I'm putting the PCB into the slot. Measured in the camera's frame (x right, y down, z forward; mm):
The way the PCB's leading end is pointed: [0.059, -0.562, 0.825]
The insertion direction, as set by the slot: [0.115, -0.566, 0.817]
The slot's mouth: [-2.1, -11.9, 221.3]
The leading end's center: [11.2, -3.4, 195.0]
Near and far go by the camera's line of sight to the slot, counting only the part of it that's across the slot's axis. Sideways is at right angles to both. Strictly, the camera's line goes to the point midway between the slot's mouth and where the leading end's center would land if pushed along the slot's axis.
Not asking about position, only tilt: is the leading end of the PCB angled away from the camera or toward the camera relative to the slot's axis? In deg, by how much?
away, 0.9°
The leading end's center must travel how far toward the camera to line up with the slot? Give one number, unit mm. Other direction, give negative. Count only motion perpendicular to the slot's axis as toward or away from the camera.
-10
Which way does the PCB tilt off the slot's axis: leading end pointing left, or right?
left
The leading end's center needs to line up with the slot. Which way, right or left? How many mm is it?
left, 15 mm
